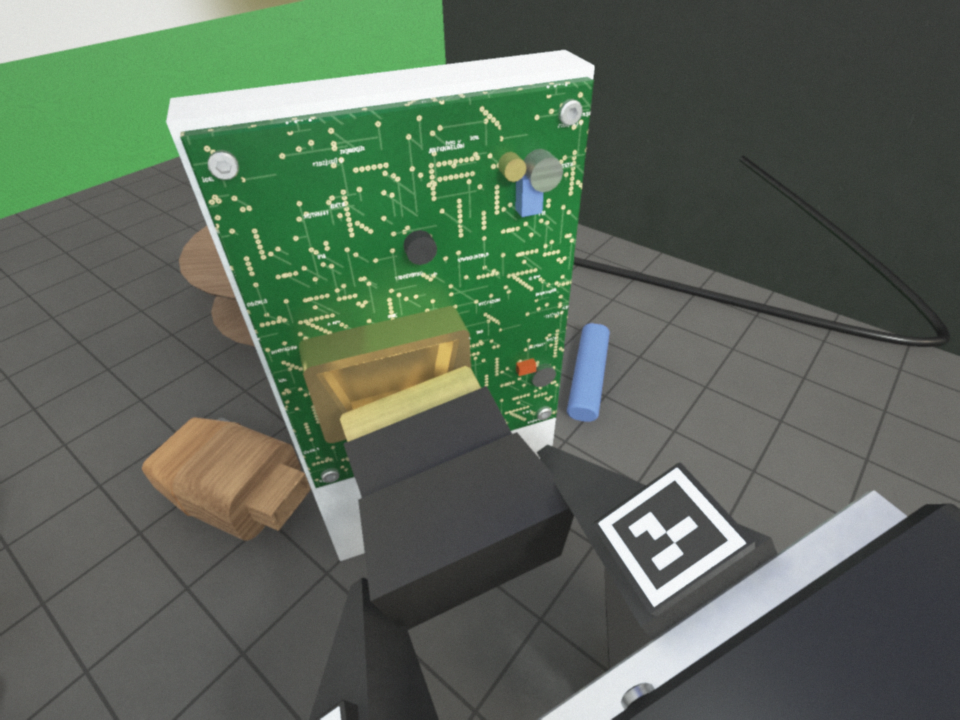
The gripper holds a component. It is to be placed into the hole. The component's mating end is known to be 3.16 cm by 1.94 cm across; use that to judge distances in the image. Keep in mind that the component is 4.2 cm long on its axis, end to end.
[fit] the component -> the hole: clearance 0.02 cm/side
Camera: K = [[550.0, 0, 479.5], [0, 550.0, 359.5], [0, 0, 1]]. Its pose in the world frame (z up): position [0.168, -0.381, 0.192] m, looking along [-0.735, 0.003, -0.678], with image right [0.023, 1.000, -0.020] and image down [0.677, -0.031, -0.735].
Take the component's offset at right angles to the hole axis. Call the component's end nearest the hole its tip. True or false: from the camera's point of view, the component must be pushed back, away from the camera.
False
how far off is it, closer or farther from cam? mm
farther, 2 mm
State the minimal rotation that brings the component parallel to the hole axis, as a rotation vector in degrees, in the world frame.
[4, -11, -5]
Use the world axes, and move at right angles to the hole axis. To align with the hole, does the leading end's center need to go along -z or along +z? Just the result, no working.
+z
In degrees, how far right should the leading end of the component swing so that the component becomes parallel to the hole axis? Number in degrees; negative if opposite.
3
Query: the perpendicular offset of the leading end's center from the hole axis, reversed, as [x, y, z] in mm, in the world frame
[0.6, -1.9, 1.3]
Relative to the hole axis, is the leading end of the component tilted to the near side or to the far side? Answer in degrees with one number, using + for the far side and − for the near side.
-12
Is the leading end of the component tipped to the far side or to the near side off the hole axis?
Near side
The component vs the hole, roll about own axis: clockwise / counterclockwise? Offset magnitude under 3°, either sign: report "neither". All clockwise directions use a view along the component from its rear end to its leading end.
Counterclockwise
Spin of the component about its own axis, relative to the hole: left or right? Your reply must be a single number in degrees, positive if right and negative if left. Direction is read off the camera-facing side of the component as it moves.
-6
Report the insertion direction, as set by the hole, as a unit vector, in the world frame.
[-0.95, -0.32, 0.00]
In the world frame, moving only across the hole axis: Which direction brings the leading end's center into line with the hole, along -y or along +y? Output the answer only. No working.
-y
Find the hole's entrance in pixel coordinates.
(395, 388)
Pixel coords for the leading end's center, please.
(410, 408)
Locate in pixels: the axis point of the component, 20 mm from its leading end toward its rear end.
(441, 479)
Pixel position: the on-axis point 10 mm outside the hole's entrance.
(405, 416)
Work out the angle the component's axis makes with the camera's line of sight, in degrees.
60
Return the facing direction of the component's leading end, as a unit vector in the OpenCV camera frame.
[-0.41, -0.75, 0.52]
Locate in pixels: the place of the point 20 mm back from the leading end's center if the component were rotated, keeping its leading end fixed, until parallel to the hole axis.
(433, 472)
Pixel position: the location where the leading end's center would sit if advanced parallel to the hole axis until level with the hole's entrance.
(404, 390)
